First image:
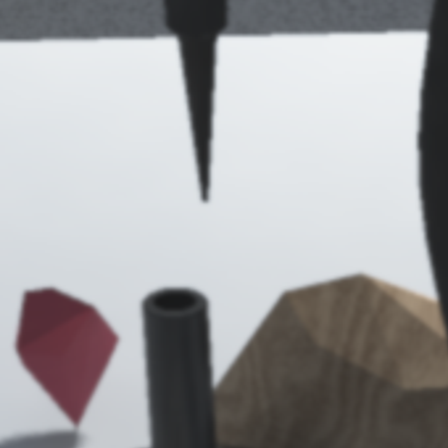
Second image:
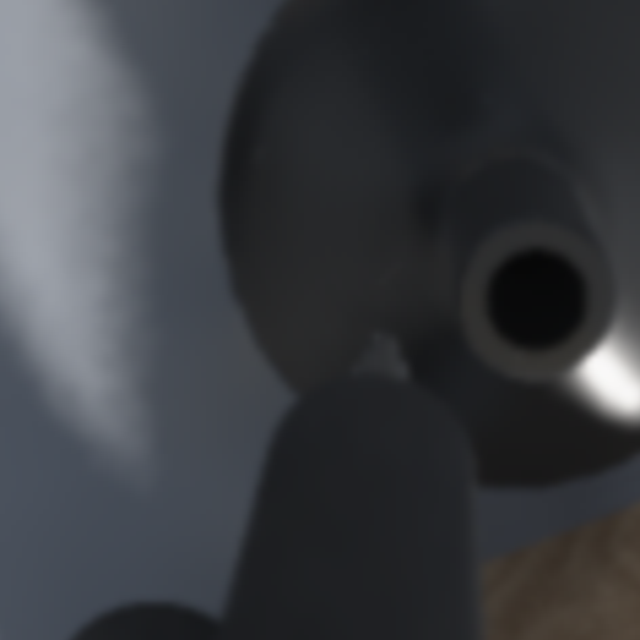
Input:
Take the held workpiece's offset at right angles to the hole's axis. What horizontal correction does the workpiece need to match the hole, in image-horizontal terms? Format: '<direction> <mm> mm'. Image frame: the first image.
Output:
left 6.5 mm

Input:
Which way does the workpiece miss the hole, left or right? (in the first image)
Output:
right

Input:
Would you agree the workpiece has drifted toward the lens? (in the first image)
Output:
Yes

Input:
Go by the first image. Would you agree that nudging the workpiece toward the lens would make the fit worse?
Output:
Yes

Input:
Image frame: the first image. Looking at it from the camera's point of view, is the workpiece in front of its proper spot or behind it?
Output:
front
